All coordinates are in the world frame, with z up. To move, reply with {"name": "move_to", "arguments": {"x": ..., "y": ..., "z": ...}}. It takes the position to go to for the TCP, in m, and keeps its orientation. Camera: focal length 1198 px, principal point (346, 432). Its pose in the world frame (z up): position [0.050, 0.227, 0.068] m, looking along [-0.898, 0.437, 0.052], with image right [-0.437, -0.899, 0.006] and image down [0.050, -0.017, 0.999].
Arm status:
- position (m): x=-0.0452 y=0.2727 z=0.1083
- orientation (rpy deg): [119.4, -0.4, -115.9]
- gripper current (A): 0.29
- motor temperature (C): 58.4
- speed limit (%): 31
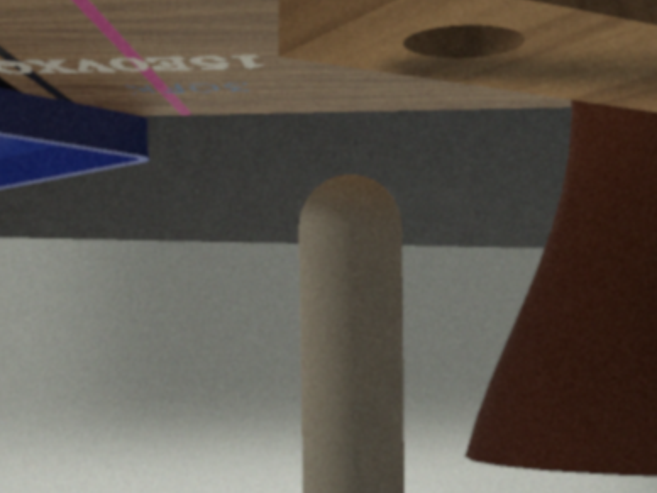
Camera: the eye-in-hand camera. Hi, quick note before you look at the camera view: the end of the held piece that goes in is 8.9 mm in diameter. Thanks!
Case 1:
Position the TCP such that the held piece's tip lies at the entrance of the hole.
{"name": "move_to", "arguments": {"x": -0.0430, "y": 0.2615, "z": 0.0989}}

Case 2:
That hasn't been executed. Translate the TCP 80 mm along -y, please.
{"name": "move_to", "arguments": {"x": -0.0452, "y": 0.1927, "z": 0.1083}}
